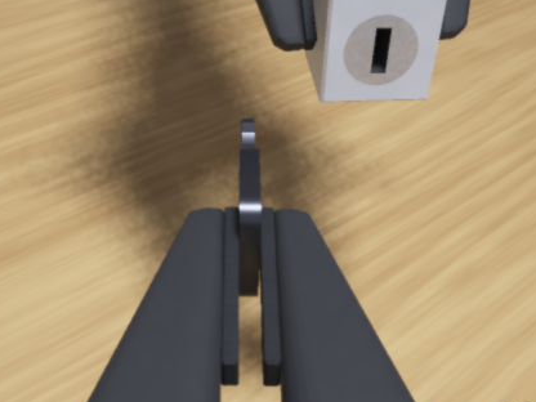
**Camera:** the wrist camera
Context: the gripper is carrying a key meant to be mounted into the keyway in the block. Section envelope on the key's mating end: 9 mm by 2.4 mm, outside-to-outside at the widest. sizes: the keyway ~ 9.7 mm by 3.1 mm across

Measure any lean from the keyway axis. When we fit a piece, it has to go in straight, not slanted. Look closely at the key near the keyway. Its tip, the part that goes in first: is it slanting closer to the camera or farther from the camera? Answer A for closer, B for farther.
B
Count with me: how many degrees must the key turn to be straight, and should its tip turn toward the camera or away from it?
2 degrees, toward the camera.
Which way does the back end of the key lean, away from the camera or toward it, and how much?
Toward the camera, 2 degrees.
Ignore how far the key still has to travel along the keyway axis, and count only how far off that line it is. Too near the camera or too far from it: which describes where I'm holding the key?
Too far from it.
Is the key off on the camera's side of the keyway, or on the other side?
the other side
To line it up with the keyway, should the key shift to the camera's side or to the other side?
the camera's side
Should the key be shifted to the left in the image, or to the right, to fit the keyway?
It should be shifted to the right.
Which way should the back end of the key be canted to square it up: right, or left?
It should be canted right.
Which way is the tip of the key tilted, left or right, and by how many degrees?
Right, 4 degrees
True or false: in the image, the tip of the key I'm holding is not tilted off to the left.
True
